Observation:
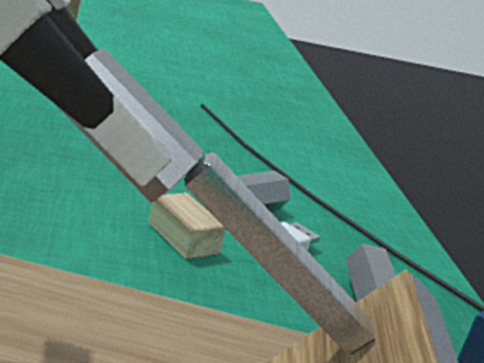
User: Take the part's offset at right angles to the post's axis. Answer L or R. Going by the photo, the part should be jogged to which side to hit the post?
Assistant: R
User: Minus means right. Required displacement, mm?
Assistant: -6 mm
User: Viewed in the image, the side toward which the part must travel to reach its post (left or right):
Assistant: Right
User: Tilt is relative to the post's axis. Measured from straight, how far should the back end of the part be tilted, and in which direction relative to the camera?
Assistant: 6°, toward the camera
